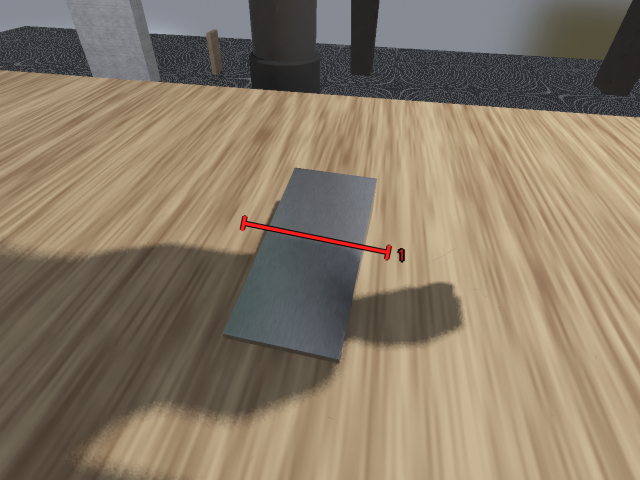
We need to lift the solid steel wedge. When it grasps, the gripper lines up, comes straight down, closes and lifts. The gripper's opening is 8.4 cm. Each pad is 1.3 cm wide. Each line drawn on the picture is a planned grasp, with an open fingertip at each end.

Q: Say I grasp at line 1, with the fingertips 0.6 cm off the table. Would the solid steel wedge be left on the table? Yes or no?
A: No
